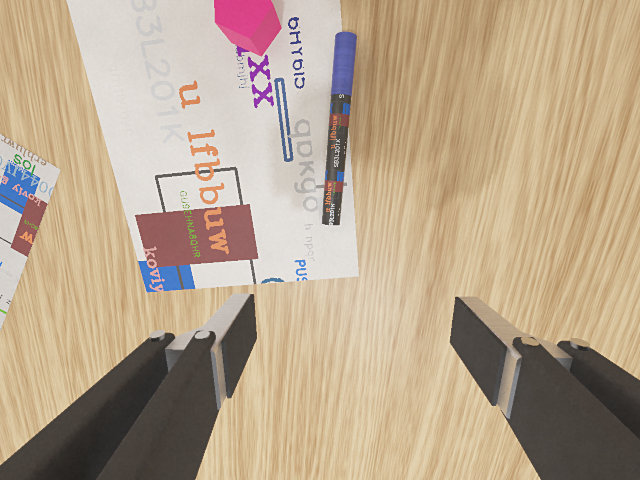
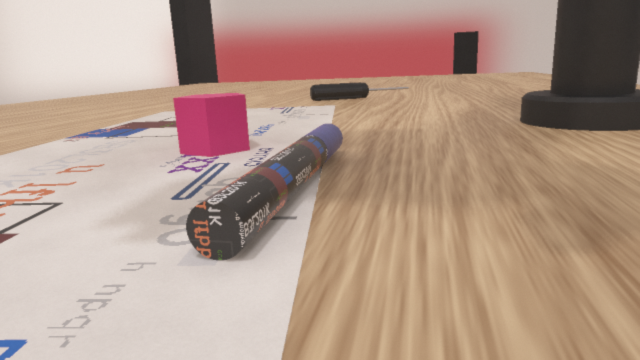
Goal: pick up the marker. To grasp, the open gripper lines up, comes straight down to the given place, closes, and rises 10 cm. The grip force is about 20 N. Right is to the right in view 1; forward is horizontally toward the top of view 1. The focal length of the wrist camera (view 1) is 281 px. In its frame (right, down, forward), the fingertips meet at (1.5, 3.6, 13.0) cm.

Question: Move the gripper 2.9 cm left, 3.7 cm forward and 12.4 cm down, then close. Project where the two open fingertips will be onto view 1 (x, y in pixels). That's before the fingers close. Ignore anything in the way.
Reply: (257, 203) and (362, 203)

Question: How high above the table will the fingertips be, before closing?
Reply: 0.5 cm

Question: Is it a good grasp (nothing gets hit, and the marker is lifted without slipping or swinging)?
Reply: Yes

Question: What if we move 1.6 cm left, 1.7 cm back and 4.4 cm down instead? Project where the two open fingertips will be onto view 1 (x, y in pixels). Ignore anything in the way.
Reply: (250, 304) and (393, 306)

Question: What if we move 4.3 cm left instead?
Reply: (166, 314) and (357, 317)

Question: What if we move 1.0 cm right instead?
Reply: (277, 316) and (475, 320)

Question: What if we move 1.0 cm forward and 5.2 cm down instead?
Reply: (276, 260) and (419, 262)
